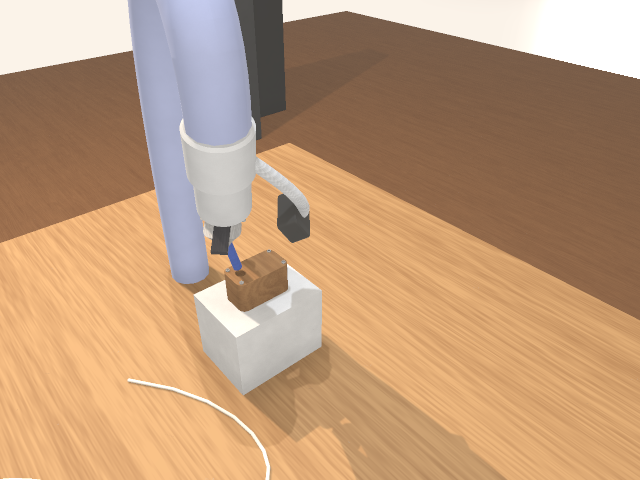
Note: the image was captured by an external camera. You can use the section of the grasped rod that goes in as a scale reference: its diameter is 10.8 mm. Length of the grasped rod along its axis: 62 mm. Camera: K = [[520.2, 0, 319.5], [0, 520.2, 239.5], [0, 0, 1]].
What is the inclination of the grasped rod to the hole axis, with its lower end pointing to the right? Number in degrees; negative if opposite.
14

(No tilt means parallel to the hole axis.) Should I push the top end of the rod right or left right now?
Right

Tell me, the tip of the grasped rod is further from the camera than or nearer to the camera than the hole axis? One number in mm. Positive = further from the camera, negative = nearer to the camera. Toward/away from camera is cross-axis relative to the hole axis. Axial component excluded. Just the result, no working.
4.2
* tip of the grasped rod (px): [238, 268]
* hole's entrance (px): [240, 272]
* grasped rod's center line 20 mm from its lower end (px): [232, 255]
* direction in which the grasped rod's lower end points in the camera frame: [0.23, 0.79, 0.56]
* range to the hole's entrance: 62.6 cm
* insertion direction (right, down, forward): [0.00, 0.82, 0.57]
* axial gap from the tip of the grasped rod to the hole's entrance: 3.9 mm
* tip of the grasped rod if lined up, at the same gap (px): [240, 270]
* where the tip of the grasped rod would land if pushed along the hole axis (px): [238, 271]
